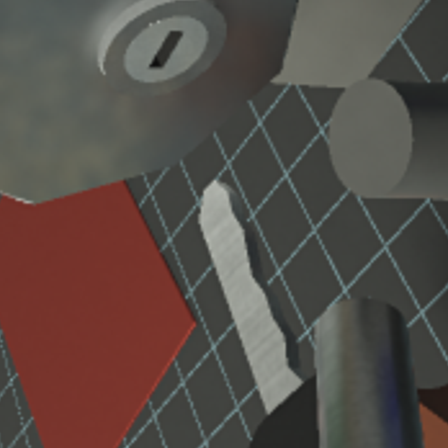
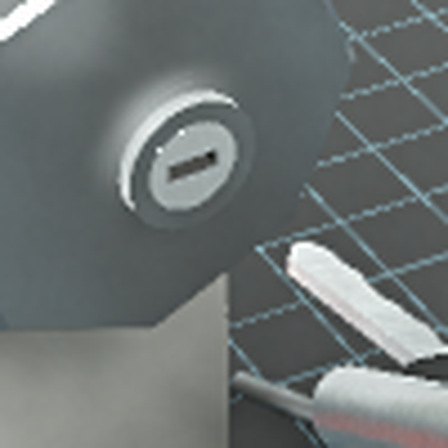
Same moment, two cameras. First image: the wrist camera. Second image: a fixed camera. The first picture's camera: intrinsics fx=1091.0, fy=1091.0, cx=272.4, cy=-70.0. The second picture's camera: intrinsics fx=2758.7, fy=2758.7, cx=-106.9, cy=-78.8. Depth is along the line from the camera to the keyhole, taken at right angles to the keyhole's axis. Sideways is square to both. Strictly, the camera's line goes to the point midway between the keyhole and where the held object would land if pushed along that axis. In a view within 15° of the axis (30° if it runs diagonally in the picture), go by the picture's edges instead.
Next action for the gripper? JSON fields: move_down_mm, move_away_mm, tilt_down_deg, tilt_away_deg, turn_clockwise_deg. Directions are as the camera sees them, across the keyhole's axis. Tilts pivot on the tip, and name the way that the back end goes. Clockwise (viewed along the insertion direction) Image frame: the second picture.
{"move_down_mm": 1.3, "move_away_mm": 3.2, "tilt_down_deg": 3, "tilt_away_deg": 6, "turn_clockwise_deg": -12}
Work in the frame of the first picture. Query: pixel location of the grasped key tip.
(215, 187)
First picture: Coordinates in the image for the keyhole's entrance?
(166, 49)
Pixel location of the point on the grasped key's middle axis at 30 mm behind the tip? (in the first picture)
(296, 402)
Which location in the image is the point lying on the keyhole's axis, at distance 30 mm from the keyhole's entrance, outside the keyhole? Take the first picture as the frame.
(254, 212)
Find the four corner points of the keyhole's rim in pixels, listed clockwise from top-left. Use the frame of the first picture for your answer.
(170, 30), (184, 31), (162, 68), (147, 67)
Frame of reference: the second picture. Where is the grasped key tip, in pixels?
(298, 250)
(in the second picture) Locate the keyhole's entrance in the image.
(192, 165)
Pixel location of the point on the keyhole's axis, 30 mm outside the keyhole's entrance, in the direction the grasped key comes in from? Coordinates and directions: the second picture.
(327, 292)
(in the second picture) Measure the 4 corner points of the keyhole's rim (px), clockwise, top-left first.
(168, 166), (217, 148), (217, 165), (168, 182)
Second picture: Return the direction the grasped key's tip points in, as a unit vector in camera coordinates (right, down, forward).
[-0.43, -0.33, 0.84]
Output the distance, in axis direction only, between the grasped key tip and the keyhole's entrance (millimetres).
25.1 mm
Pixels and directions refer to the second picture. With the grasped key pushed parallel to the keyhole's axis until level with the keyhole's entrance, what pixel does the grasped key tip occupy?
(187, 146)
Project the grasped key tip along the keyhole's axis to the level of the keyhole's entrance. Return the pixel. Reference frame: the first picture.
(144, 52)
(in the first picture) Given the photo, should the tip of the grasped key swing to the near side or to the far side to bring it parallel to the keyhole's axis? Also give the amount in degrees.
near side, 5 degrees
